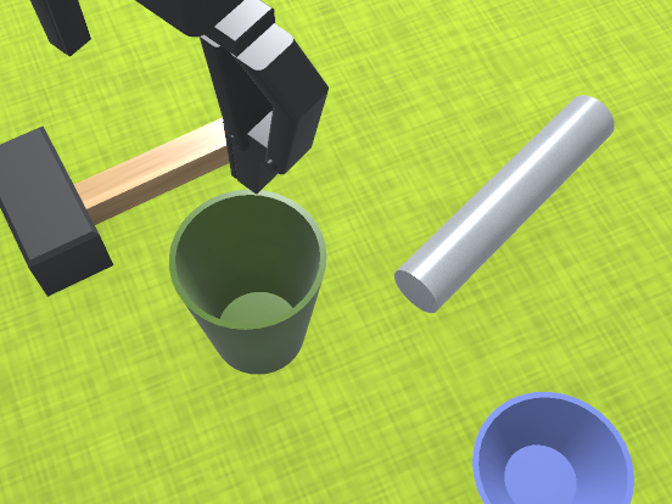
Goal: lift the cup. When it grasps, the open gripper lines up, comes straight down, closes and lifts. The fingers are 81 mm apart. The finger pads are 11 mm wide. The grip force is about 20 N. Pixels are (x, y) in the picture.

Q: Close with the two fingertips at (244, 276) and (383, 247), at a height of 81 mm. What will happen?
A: It's held firmly, and lifts cleanly.
